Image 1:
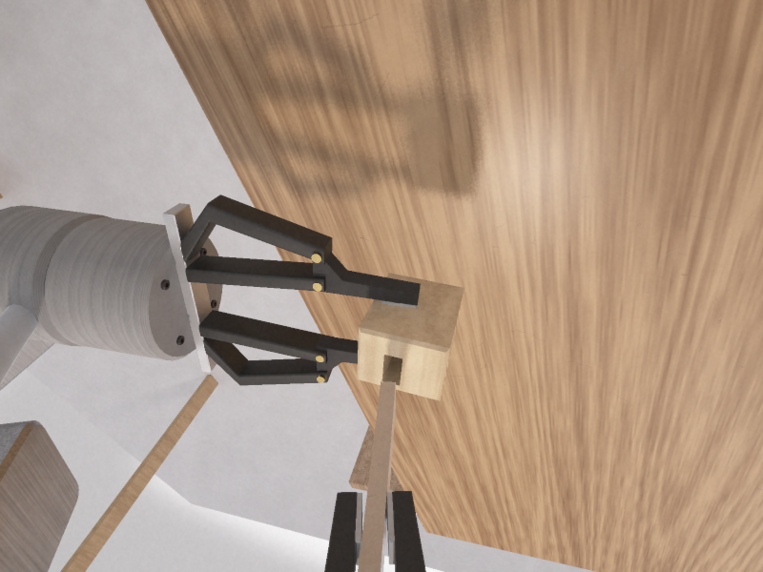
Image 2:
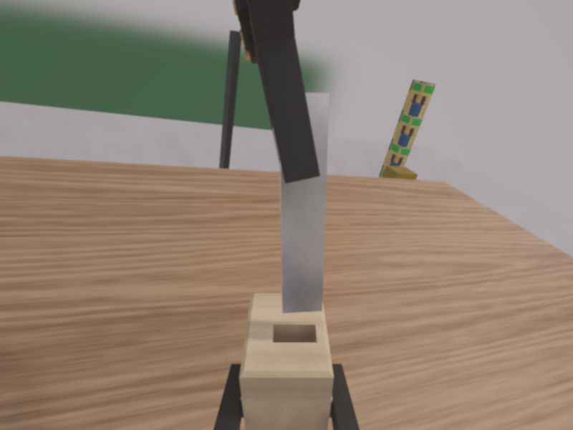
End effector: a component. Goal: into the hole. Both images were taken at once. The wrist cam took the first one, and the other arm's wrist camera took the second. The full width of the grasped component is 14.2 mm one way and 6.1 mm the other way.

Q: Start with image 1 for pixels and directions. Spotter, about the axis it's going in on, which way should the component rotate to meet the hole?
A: Clockwise
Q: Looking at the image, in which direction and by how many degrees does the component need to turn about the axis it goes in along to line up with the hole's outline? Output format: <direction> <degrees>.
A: clockwise 4.8
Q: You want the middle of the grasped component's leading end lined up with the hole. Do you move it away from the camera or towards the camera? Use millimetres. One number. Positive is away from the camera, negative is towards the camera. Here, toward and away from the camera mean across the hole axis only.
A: -2.0
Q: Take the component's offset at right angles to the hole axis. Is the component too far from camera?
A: Yes
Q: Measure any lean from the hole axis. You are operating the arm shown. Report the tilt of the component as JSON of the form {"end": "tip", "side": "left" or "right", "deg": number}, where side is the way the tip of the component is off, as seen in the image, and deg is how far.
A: {"end": "tip", "side": "left", "deg": 11.3}
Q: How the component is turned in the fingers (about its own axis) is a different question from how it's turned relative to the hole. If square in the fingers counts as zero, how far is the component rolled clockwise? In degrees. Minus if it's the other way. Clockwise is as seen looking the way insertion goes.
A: -1.7
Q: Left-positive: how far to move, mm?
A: 2.1 mm
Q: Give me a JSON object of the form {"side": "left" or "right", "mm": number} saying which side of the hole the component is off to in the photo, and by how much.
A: {"side": "right", "mm": 2.1}
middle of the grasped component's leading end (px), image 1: (388, 393)
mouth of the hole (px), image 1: (392, 370)
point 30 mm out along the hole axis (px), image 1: (371, 423)
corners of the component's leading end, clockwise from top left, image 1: (380, 381), (395, 381), (395, 405), (381, 404)
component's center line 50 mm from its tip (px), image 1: (377, 511)
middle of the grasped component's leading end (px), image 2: (301, 307)
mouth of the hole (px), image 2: (294, 333)
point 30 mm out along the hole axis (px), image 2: (295, 270)
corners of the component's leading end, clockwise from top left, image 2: (281, 303), (319, 301), (322, 311), (282, 313)
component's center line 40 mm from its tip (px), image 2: (302, 200)
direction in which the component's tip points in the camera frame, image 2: [0.01, 0.96, 0.29]
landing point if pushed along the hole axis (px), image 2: (300, 329)
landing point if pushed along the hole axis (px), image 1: (395, 375)
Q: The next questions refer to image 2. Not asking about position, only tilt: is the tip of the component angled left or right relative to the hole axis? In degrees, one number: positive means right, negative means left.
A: 0.9
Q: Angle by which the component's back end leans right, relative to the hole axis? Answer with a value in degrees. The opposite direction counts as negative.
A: -0.9
